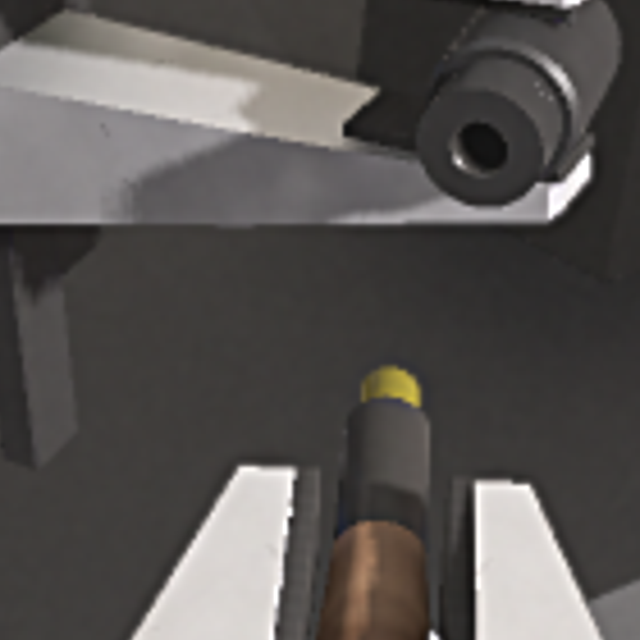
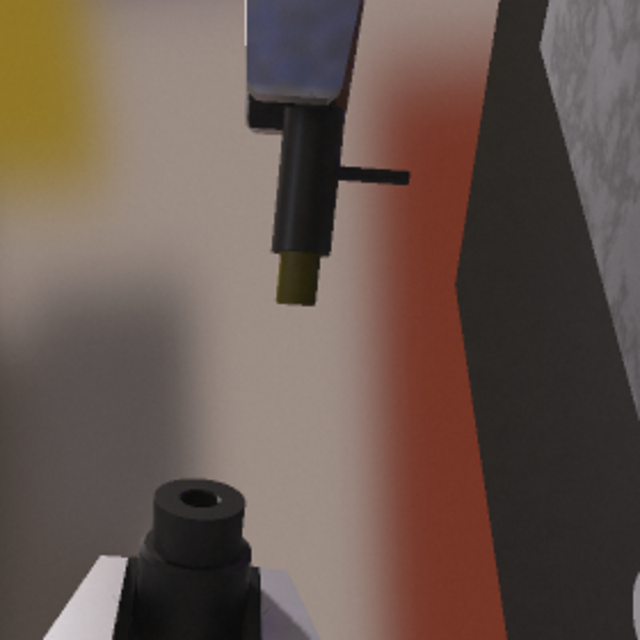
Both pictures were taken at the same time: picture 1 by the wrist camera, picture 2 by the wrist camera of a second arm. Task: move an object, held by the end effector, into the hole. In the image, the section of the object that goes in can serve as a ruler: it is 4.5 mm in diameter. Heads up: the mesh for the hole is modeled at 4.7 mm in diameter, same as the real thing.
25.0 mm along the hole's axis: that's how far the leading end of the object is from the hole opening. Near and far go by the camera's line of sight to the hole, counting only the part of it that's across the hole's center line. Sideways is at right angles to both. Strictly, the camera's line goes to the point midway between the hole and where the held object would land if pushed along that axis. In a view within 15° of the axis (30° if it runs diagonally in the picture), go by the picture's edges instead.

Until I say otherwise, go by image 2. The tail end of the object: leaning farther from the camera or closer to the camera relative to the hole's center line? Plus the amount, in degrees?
Farther, 16°

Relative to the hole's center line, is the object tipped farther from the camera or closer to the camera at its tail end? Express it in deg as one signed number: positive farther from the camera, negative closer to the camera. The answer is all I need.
16
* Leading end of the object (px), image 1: (389, 390)
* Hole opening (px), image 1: (479, 149)
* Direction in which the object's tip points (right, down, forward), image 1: [0.07, -0.58, 0.81]
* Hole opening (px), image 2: (199, 498)
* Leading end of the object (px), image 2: (295, 304)
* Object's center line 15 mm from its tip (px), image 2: (309, 164)
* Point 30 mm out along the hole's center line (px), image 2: (220, 253)
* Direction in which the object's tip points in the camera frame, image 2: [-0.08, 0.98, 0.18]
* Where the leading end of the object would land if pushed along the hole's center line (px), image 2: (270, 503)
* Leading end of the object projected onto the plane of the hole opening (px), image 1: (477, 239)

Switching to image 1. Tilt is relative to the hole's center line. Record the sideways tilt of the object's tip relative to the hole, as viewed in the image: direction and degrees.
Left, 15°
